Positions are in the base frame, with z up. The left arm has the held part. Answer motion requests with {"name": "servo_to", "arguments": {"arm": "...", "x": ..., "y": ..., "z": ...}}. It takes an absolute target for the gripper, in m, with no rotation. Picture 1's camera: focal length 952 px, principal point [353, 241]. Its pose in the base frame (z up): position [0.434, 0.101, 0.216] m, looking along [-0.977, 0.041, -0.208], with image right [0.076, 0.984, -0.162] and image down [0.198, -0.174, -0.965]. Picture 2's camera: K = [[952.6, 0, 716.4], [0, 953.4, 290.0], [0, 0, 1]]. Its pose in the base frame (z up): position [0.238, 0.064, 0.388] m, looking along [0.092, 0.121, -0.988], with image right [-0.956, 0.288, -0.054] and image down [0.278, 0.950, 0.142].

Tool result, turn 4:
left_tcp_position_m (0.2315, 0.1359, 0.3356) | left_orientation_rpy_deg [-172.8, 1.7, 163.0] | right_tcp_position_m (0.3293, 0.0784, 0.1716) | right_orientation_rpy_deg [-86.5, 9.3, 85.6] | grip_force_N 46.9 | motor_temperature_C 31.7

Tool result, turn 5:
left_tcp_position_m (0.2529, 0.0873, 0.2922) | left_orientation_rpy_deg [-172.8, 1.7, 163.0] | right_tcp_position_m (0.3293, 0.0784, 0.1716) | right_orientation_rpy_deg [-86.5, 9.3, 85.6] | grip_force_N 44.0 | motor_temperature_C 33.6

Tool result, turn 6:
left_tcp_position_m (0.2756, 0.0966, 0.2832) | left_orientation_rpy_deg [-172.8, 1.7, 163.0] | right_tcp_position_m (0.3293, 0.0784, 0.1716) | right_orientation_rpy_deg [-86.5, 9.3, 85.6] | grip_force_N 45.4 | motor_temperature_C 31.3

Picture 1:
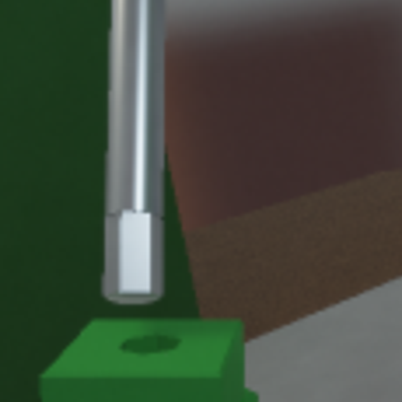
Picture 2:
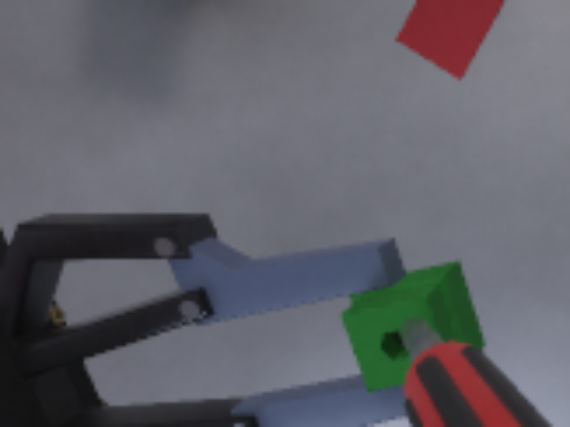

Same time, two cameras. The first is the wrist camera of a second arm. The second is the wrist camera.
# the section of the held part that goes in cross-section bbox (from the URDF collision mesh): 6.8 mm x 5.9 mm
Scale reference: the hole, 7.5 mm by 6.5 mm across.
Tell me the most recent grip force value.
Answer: 45.4 N

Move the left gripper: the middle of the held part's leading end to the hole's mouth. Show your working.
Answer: Now at (0.2756, 0.0966, 0.2832)
Move by (0.0068, 0.0022, -0.0039)
x: 0.2756 + 0.0068 = 0.2824
y: 0.0966 + 0.0022 = 0.0988
z: 0.2832 - 0.0039 = 0.2793
Answer: {"name": "servo_to", "arguments": {"arm": "left", "x": 0.2824, "y": 0.0988, "z": 0.2793}}

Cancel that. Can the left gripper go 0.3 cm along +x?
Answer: {"name": "servo_to", "arguments": {"arm": "left", "x": 0.2786, "y": 0.0966, "z": 0.2832}}

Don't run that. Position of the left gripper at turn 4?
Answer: (0.2315, 0.1359, 0.3356)
